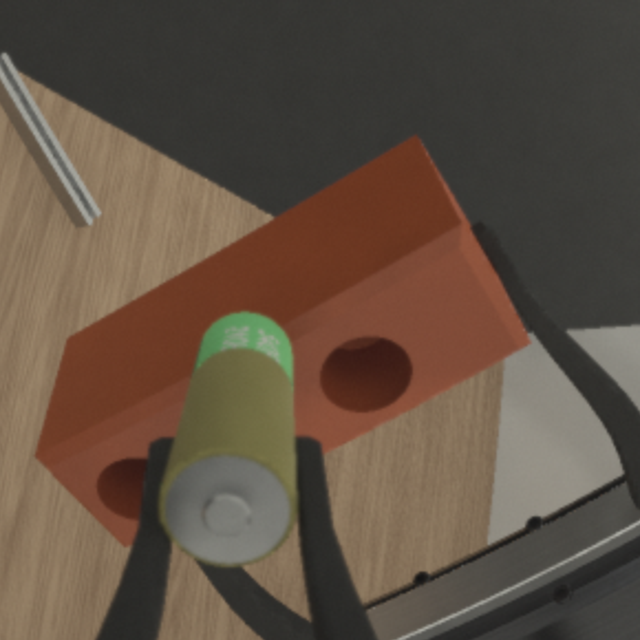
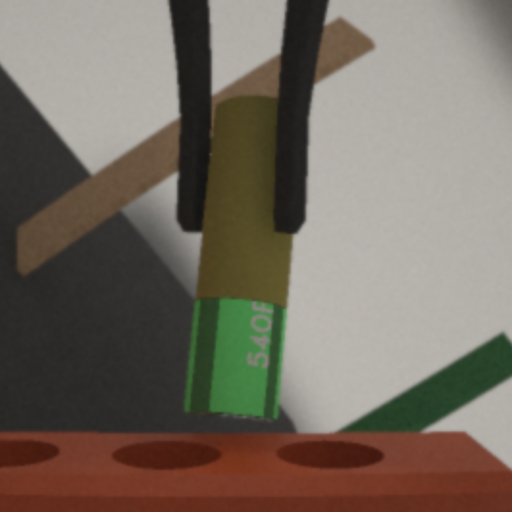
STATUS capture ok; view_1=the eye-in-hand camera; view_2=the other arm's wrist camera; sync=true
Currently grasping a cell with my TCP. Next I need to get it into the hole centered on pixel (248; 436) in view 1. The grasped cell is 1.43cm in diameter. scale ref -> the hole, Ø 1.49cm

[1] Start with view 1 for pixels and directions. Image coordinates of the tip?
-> [245, 356]
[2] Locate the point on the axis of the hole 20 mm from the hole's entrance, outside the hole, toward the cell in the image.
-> [250, 519]
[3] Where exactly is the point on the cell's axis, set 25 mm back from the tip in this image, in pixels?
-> [238, 419]
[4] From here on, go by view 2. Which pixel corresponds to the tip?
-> [230, 417]
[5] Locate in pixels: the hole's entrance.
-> [166, 454]
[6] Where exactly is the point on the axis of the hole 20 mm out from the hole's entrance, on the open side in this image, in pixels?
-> [165, 307]
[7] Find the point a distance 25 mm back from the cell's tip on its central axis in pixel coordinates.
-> [245, 258]
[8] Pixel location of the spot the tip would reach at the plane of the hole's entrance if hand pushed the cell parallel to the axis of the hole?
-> [230, 429]
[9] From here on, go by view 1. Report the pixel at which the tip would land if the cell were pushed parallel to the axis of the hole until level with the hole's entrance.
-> [245, 349]
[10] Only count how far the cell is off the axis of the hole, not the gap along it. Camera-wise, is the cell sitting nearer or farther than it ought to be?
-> nearer
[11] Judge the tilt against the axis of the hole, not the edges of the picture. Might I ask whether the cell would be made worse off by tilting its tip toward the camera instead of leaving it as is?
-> No
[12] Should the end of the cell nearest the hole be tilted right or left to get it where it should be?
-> left
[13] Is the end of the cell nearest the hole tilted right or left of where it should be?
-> right
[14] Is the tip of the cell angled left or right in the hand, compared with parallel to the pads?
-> Right
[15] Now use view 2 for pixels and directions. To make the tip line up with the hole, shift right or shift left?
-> Left
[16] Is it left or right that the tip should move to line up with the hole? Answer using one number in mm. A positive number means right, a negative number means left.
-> -9.2
